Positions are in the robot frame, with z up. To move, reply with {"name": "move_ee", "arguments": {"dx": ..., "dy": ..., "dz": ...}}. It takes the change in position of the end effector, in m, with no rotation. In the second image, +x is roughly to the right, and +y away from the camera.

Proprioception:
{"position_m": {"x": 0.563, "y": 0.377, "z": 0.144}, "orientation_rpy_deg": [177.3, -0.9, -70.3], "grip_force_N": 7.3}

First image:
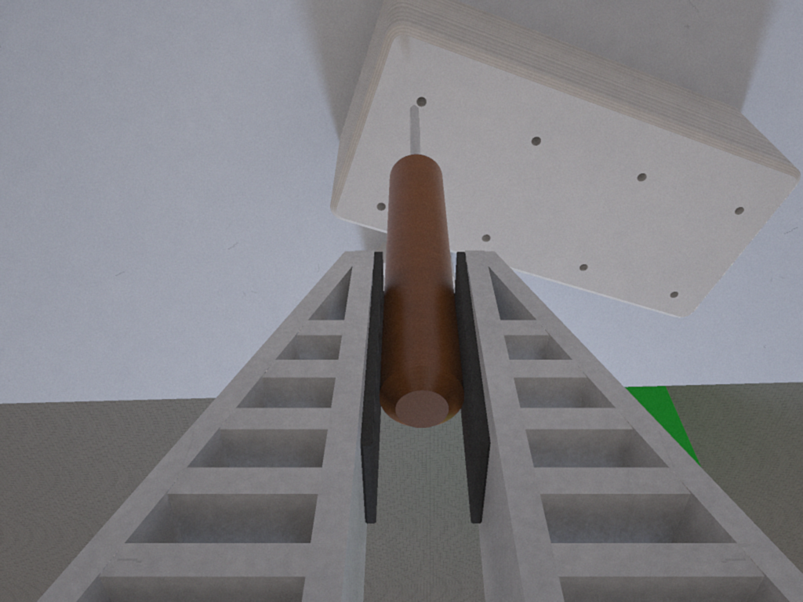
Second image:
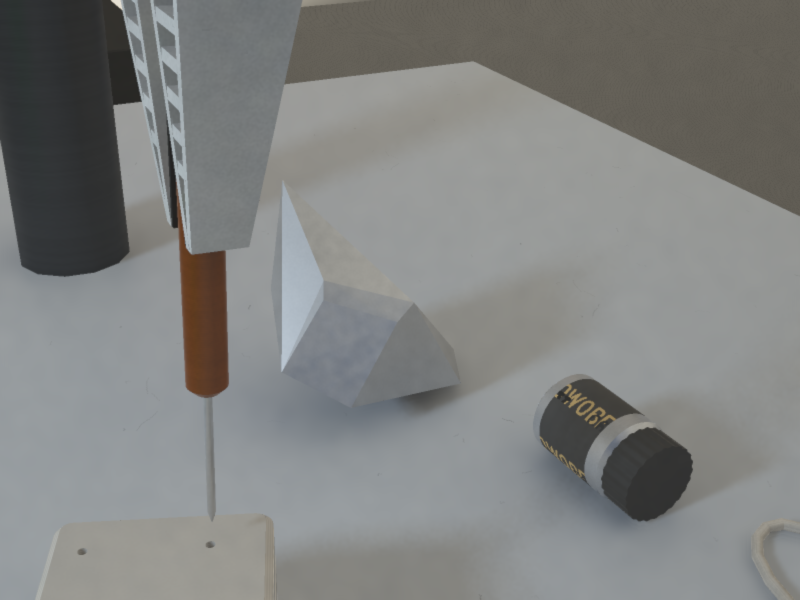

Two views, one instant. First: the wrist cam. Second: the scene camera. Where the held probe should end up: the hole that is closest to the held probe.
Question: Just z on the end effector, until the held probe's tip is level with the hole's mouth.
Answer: {"name": "move_ee", "arguments": {"dx": 0.000, "dy": 0.000, "dz": -0.005}}
